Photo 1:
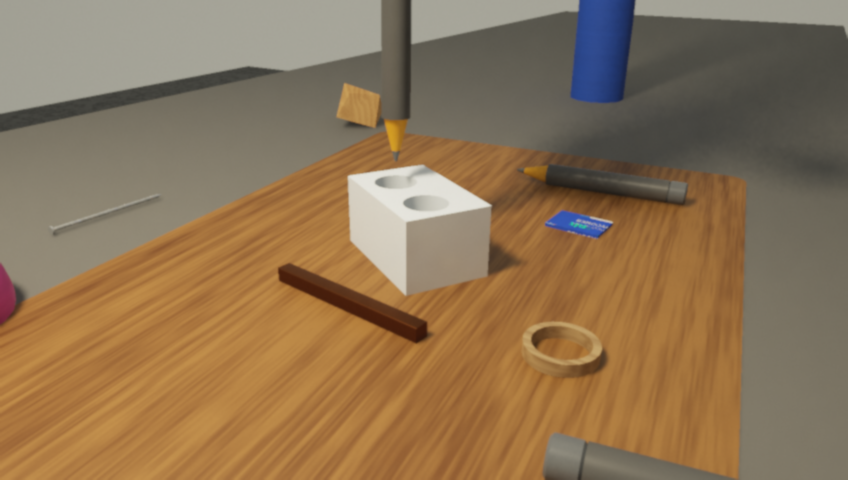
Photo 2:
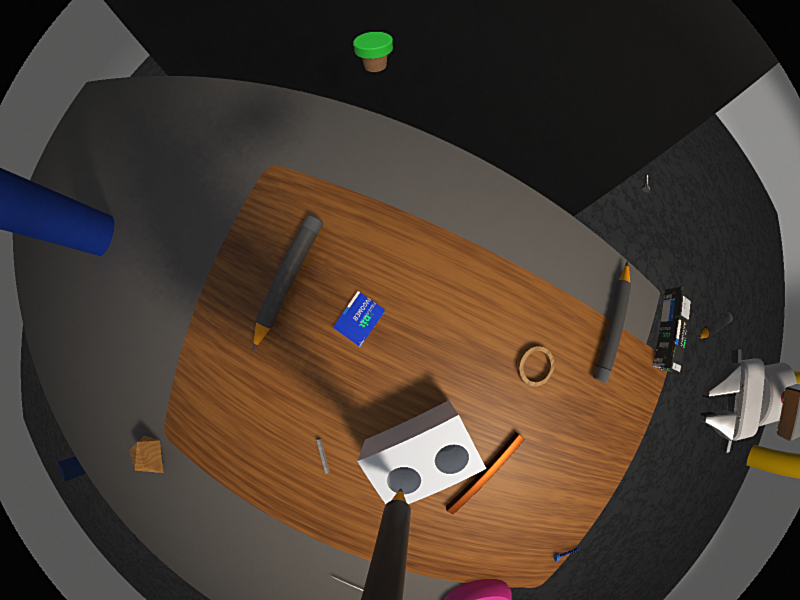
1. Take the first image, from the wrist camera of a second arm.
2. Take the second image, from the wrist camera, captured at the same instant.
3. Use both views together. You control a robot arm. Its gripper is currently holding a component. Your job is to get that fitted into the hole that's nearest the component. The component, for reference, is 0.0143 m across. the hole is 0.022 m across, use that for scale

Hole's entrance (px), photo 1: (395, 181)
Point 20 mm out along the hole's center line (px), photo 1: (395, 143)
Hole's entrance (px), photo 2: (403, 481)
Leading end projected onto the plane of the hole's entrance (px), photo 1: (396, 180)
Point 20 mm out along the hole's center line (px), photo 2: (403, 498)
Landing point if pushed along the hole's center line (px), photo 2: (400, 480)

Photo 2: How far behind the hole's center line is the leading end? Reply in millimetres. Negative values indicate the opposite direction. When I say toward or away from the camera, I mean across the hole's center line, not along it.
0
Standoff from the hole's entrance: 11 mm
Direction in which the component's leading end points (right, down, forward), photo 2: [0.07, 0.10, 0.99]
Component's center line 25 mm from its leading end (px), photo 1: (396, 111)
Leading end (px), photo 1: (395, 161)
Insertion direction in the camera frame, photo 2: [0.01, 0.09, 1.00]

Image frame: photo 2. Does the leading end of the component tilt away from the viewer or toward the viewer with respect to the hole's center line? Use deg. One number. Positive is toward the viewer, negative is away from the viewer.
0

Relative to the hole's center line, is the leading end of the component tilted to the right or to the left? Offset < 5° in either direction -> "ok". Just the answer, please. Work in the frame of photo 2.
ok

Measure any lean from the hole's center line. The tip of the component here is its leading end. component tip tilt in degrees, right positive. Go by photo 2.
4
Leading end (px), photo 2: (400, 489)

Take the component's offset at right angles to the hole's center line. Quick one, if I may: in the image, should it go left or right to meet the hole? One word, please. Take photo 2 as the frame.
right

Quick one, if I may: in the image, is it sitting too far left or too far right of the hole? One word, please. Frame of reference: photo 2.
left
